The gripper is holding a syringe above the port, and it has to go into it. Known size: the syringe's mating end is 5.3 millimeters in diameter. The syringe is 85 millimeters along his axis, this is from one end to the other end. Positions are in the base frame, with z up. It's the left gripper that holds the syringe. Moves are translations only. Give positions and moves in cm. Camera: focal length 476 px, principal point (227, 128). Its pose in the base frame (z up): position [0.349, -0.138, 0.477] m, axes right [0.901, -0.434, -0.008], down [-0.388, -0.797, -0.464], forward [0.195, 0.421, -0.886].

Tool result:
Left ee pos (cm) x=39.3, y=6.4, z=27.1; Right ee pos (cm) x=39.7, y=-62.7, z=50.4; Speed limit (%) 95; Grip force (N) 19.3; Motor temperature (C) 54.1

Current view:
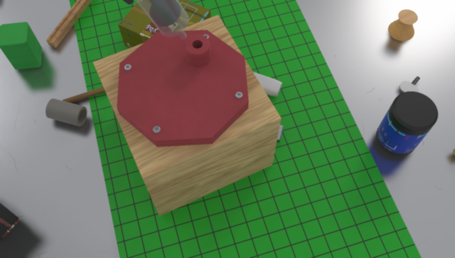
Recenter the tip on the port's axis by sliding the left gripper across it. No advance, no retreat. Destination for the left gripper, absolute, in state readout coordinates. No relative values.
x=40.2, y=6.4, z=27.1
